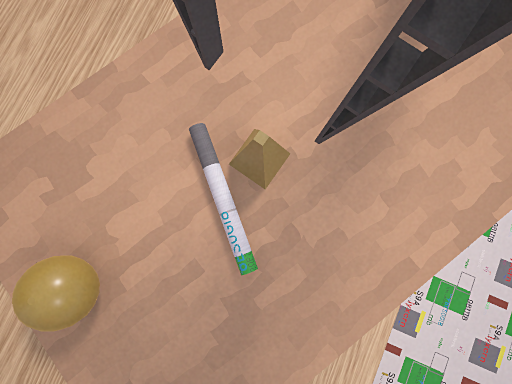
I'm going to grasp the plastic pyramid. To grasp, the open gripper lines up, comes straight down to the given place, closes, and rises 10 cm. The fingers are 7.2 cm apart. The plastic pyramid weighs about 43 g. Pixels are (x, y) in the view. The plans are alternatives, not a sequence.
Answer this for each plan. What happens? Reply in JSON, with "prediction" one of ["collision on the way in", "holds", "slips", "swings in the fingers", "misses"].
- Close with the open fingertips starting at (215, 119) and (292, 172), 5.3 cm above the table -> {"prediction": "holds"}
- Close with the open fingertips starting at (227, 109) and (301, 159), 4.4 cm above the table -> {"prediction": "holds"}
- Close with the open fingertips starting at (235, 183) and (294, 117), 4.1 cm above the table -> {"prediction": "holds"}
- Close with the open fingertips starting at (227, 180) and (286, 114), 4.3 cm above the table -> {"prediction": "holds"}
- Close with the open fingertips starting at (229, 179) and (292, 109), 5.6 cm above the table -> {"prediction": "holds"}
